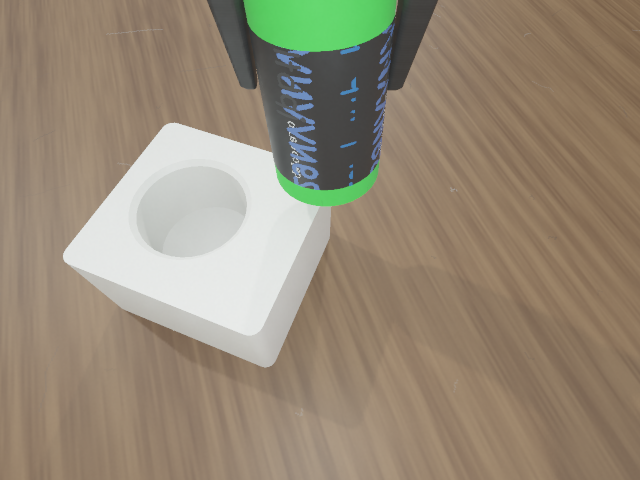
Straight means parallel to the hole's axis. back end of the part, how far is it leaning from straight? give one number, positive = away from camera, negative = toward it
+5°

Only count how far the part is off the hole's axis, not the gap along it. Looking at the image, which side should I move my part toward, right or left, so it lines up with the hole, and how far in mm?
Left, 40.6 mm
